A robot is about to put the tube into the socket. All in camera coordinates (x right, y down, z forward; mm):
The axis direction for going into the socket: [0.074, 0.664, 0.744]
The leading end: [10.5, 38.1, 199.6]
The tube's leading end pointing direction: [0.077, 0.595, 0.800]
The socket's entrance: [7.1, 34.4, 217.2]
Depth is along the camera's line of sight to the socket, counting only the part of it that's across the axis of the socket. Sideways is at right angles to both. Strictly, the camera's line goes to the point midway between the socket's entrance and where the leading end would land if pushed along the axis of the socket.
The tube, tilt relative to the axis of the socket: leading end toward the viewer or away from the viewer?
away

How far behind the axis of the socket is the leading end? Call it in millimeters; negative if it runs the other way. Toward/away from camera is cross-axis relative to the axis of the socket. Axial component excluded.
-14.6

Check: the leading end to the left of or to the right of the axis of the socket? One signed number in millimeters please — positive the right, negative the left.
3.6

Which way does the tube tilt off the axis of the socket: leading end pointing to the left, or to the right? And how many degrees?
0 degrees
